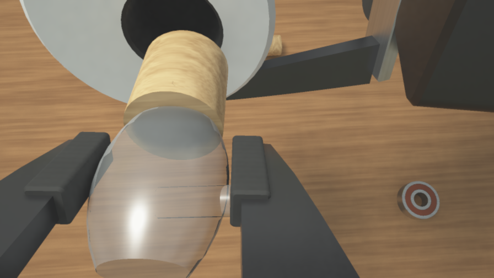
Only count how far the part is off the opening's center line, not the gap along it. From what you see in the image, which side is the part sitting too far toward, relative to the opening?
The right

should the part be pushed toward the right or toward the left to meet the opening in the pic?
toward the left

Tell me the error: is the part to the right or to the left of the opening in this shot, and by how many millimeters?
To the right, 5 millimeters

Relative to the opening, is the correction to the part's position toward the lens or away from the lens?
Toward the lens

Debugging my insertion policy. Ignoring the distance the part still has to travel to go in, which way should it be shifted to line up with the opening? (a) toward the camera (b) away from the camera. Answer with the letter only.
a

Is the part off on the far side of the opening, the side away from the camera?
Yes
